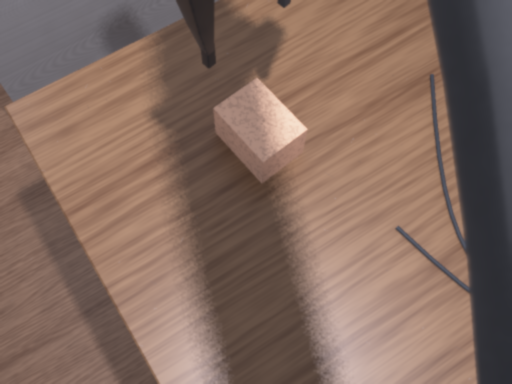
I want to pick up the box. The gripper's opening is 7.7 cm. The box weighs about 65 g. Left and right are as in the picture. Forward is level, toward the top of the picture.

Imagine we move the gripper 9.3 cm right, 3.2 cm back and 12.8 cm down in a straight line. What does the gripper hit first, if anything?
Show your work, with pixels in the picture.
Path of the gripper's tip: (247, 32) to (340, 140)
Height above the table: 19.8 cm to 7.0 cm
Nothing is in the way.
Answer: Nothing
